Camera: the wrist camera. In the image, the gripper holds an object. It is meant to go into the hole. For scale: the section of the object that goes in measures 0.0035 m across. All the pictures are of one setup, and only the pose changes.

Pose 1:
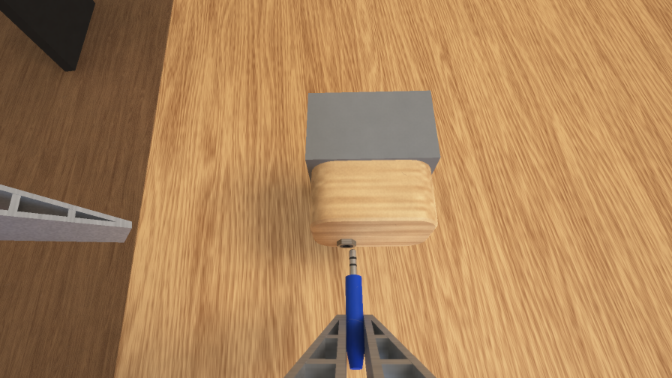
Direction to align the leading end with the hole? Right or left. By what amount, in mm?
Left, 3.0 mm
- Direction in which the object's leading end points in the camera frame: [0.00, -0.81, 0.59]

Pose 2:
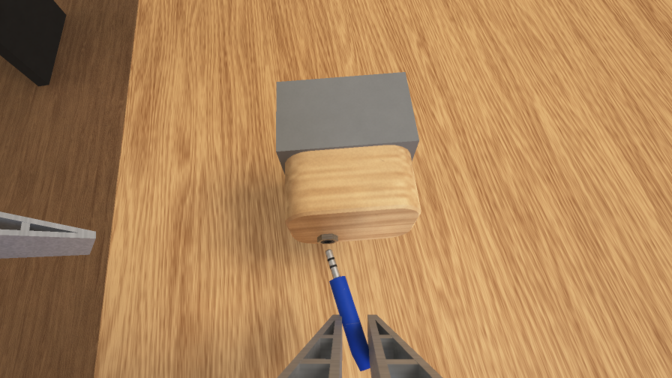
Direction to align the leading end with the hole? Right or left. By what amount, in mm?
Right, 0.1 mm
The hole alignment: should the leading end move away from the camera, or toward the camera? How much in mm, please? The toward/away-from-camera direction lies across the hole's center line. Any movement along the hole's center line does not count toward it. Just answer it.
Toward, 2.9 mm
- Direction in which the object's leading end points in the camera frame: [-0.31, -0.86, 0.40]

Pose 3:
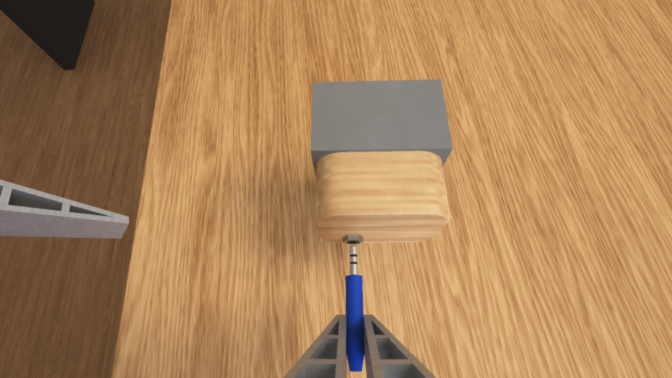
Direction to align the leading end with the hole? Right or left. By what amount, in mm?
0.0 mm
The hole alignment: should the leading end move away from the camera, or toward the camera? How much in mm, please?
0.0 mm
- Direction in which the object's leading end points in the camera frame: [0.00, -0.91, 0.41]

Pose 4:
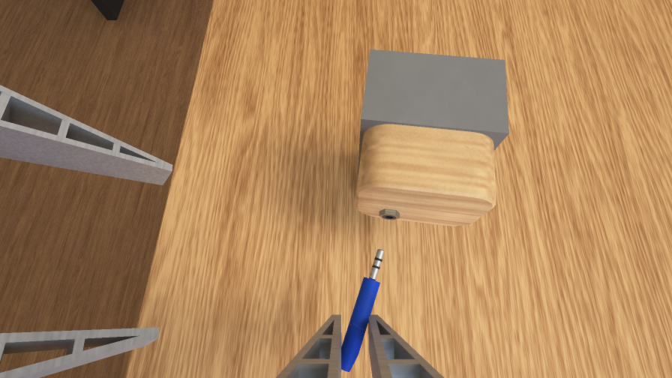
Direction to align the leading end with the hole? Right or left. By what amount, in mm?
Right, 2.2 mm
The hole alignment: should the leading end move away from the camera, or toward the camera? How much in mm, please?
Away, 1.0 mm
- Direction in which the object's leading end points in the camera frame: [0.33, -0.91, 0.25]

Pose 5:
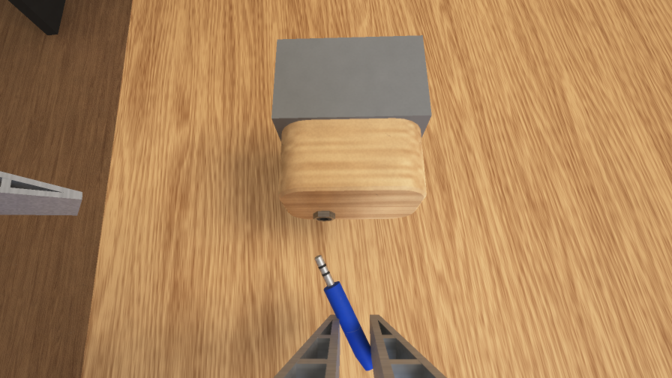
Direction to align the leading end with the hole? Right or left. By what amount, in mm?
Right, 2.7 mm
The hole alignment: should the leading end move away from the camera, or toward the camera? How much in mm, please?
Toward, 2.2 mm
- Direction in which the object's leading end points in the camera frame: [-0.43, -0.90, 0.03]

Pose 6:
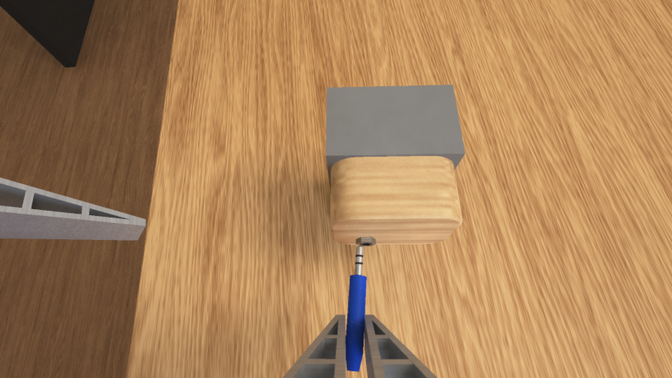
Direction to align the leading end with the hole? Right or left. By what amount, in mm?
Right, 3.0 mm
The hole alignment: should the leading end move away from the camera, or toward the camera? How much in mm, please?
Away, 3.7 mm
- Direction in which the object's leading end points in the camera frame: [0.08, -0.90, 0.42]

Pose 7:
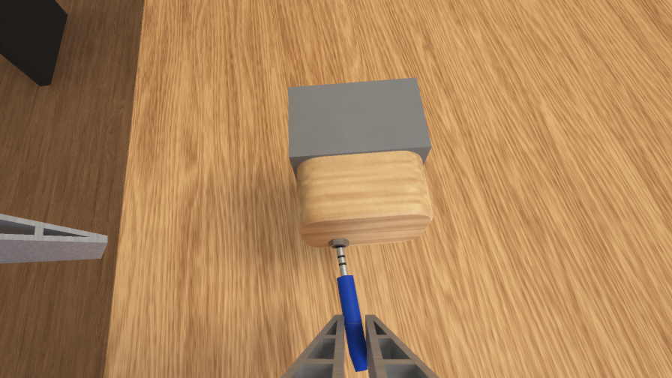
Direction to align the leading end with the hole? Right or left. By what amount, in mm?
Left, 0.3 mm
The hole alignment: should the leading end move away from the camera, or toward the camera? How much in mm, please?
Toward, 1.0 mm
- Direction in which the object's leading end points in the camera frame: [-0.17, -0.90, 0.41]

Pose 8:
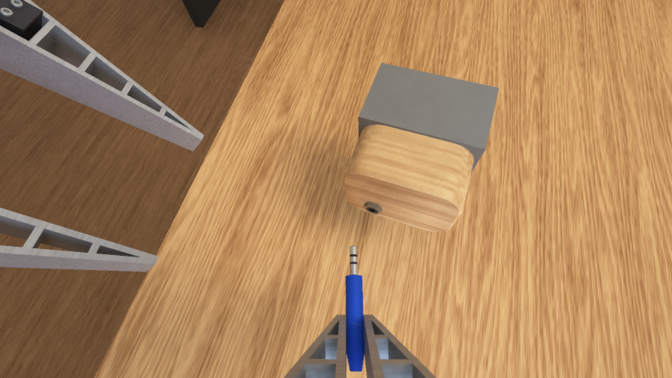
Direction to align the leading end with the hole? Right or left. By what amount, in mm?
Right, 2.7 mm
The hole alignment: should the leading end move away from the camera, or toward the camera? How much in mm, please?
Away, 8.6 mm
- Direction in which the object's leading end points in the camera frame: [0.00, -0.91, 0.41]
